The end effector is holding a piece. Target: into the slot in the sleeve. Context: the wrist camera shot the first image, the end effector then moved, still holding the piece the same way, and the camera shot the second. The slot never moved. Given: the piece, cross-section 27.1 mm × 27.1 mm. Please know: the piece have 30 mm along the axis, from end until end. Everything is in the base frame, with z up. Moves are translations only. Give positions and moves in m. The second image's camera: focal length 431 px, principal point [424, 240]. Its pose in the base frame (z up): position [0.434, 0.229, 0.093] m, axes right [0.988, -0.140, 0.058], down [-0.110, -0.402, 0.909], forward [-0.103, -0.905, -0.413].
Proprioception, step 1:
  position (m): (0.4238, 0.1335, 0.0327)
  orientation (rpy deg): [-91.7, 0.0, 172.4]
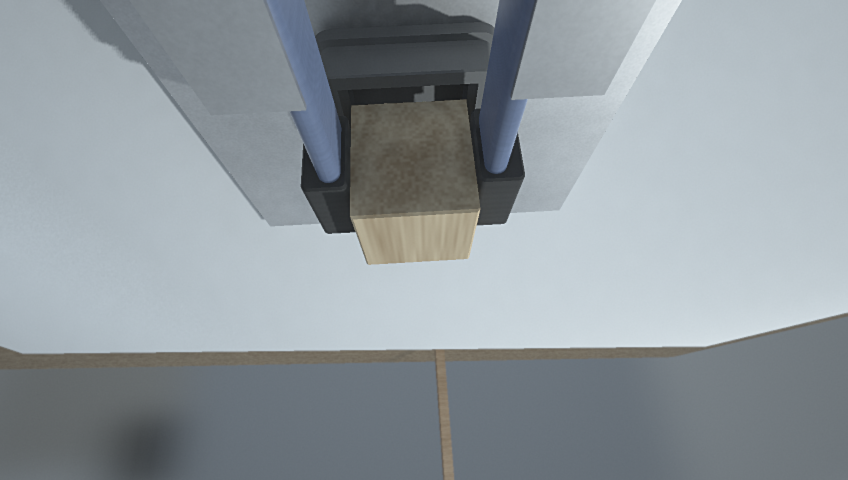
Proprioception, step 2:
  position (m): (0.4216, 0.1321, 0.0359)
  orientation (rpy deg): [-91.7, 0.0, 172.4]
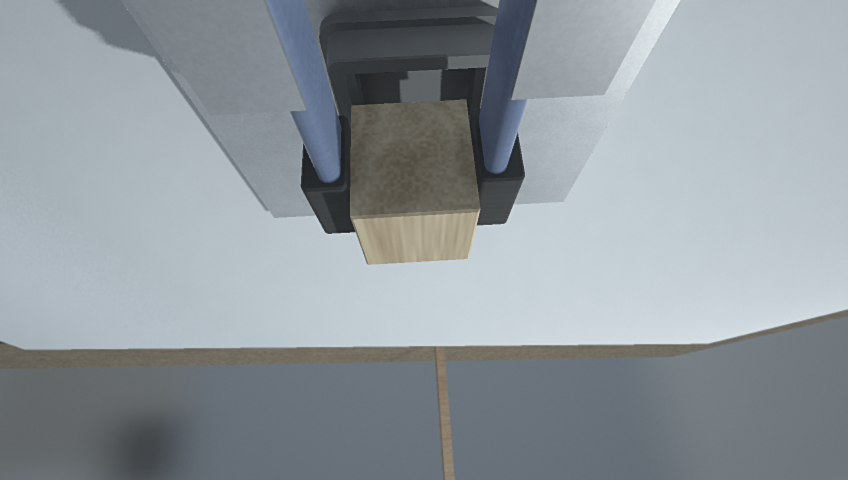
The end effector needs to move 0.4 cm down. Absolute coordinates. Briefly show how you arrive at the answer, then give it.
Now at (0.4216, 0.1321, 0.0359)
Move by (0.0000, 0.0000, -0.0040)
x: 0.4216 + 0.0000 = 0.4216
y: 0.1321 + 0.0000 = 0.1321
z: 0.0359 - 0.0040 = 0.0319
Answer: (0.4216, 0.1321, 0.0319)
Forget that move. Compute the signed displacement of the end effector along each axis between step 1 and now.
(-0.0022, -0.0014, 0.0032)
